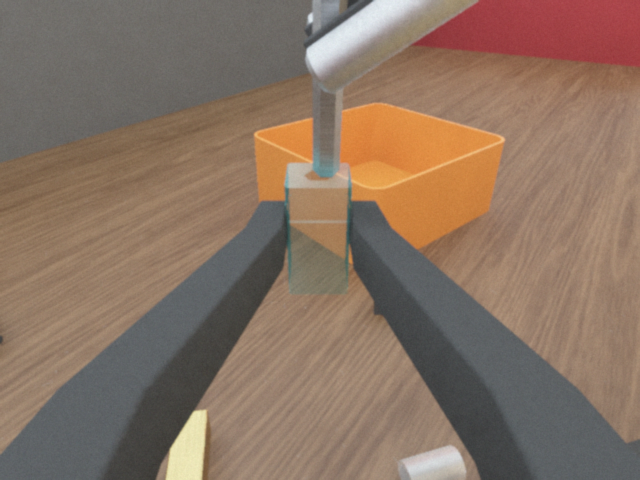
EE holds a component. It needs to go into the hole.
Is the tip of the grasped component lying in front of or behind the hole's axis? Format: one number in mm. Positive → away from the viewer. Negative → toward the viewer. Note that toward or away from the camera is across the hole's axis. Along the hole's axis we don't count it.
-0.1
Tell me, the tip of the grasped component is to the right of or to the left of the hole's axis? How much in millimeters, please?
2.3 mm right
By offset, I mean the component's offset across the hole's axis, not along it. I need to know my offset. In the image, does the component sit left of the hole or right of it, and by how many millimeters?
Right of it, 2.3 mm
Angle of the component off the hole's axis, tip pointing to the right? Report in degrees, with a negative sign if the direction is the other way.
0
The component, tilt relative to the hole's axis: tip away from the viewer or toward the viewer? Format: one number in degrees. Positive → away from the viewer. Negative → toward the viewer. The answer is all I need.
11
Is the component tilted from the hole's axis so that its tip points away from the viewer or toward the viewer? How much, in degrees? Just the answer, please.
11 degrees away
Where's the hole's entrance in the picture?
(318, 174)
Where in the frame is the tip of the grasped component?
(326, 171)
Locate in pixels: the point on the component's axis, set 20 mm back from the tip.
(327, 109)
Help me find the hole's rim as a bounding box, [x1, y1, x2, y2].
[304, 169, 332, 180]
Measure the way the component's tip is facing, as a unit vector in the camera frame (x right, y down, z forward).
[-0.01, 0.73, 0.68]
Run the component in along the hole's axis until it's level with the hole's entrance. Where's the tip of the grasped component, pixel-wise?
(326, 174)
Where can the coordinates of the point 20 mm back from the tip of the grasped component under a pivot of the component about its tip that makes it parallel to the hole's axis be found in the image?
(326, 104)
